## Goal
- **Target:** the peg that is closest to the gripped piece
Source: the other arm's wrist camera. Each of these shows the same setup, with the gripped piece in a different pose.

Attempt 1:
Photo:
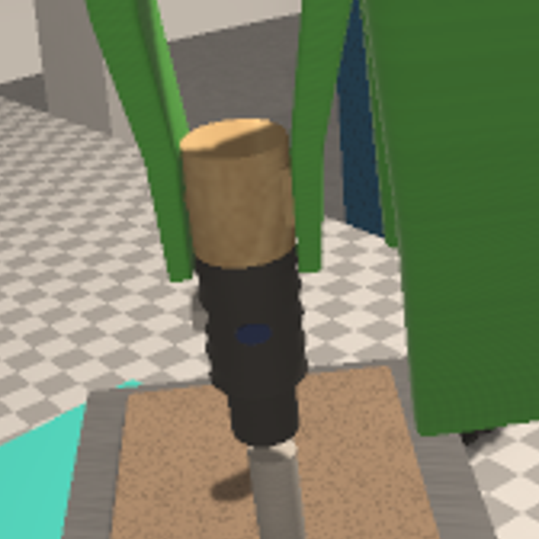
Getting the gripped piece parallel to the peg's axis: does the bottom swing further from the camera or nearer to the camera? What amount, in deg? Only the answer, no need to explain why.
nearer, 5°
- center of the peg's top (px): (271, 449)

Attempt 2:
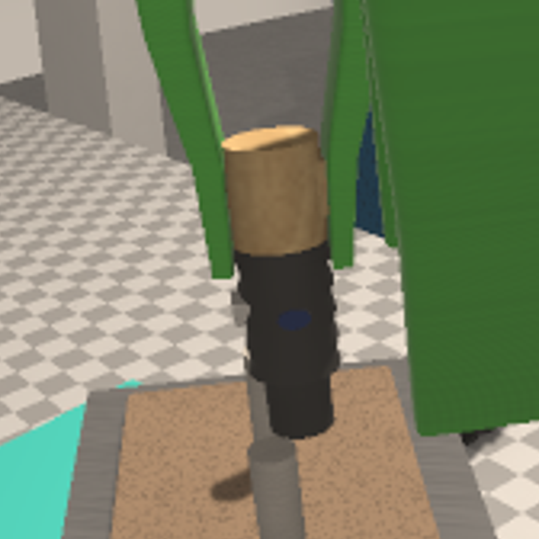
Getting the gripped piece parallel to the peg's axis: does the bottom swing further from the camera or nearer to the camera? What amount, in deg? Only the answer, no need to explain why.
further, 3°
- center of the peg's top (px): (271, 449)

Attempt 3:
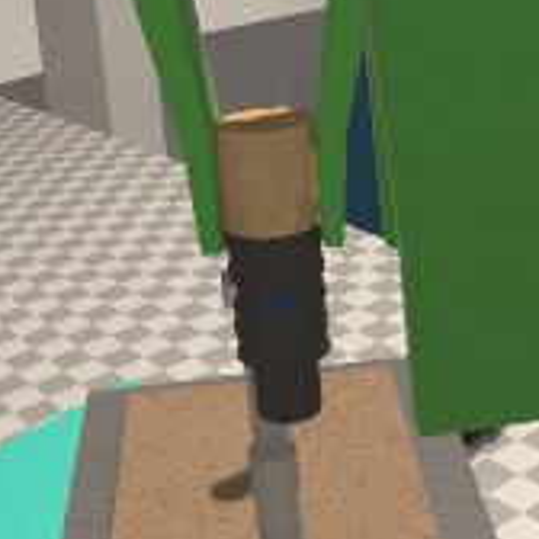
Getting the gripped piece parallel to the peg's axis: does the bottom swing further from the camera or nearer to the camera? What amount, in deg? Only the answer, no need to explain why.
further, 2°
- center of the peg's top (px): (271, 449)

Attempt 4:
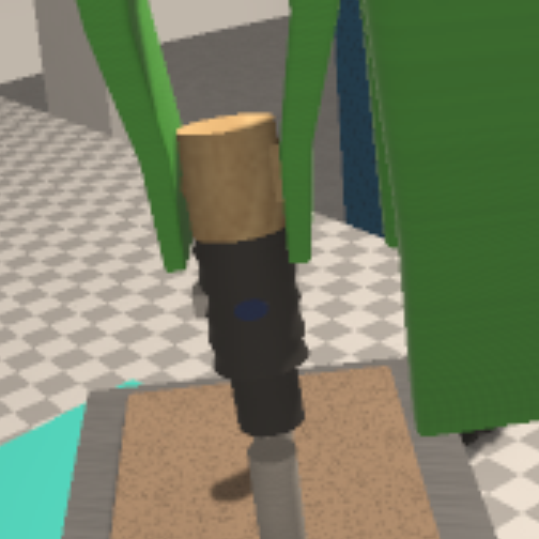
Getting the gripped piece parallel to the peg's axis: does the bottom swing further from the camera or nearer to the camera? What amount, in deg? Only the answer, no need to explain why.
further, 6°
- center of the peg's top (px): (271, 449)

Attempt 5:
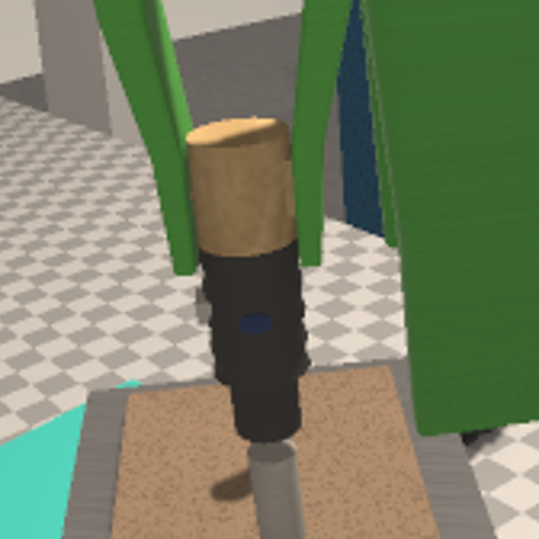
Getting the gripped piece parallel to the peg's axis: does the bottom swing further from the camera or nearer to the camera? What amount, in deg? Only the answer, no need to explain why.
0°
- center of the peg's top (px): (271, 449)

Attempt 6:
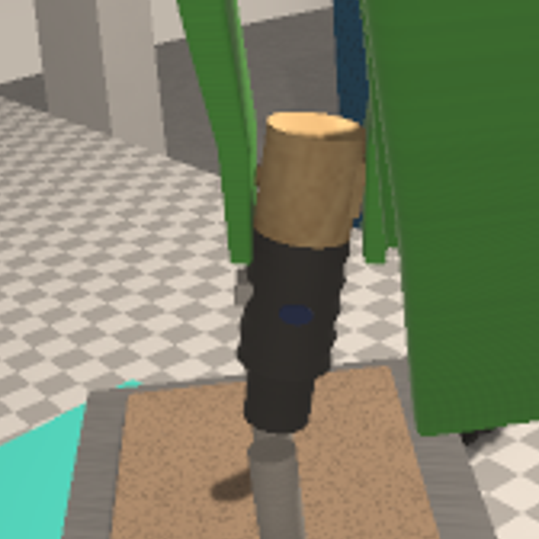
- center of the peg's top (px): (271, 449)

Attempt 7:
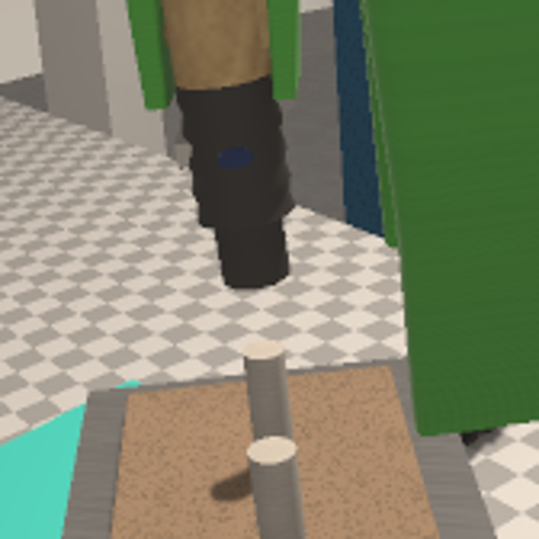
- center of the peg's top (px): (271, 449)

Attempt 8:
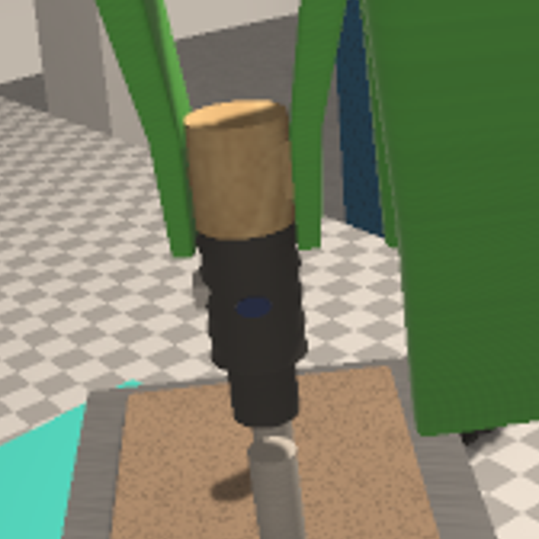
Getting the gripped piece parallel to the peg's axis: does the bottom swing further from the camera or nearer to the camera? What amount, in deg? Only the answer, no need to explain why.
0°
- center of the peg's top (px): (271, 449)
